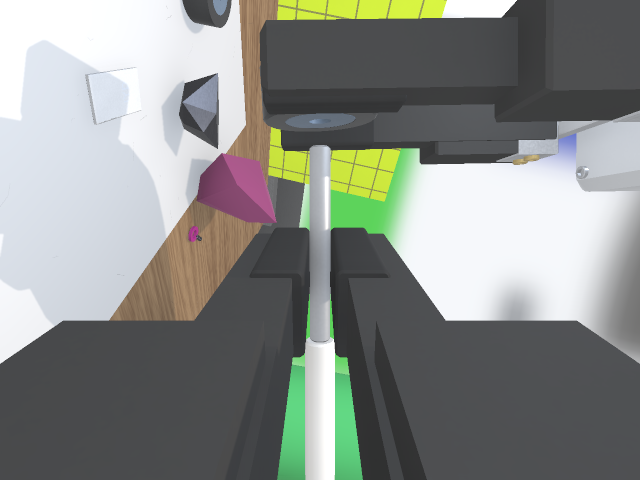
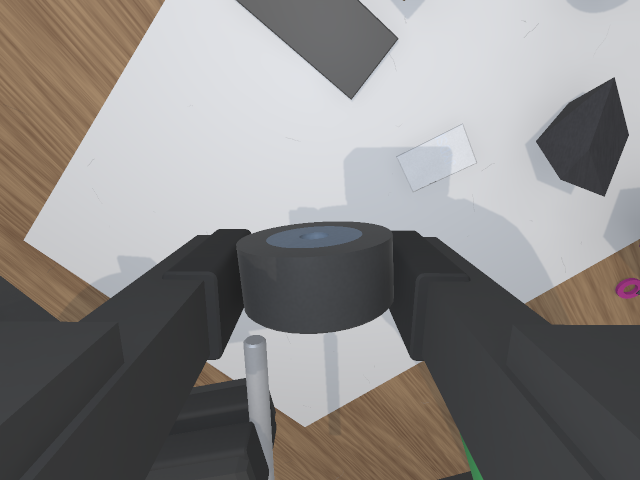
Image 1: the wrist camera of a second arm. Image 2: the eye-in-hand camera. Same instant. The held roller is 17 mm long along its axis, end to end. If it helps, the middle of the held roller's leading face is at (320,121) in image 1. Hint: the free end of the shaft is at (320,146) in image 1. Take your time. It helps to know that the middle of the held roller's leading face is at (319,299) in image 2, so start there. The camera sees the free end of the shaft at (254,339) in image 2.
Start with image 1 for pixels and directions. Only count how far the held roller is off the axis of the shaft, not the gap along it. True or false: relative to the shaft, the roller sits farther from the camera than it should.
True

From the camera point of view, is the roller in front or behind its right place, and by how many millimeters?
Behind, 18 mm

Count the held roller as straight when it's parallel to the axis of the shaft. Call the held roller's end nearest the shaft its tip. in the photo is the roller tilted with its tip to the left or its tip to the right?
right

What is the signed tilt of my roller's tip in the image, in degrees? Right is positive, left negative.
2.8°

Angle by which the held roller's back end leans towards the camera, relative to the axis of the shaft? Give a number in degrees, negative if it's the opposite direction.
3.5

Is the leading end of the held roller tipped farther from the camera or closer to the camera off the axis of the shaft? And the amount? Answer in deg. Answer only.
3.5 deg farther
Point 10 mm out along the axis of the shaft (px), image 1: (320,111)
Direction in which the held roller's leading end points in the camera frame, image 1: [0.05, 0.99, 0.12]
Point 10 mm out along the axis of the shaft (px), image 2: (252,306)
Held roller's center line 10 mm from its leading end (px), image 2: (316,262)
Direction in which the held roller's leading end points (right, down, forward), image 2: [0.07, 0.97, 0.23]
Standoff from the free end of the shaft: 1.2 cm
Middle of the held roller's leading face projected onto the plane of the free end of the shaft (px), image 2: (319,339)
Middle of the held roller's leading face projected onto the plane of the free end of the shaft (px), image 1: (320,157)

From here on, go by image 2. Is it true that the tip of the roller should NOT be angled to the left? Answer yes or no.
no

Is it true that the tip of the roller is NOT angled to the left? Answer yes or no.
yes

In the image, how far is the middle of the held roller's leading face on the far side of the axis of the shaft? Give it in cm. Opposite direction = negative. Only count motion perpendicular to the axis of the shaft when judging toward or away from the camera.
-0.2
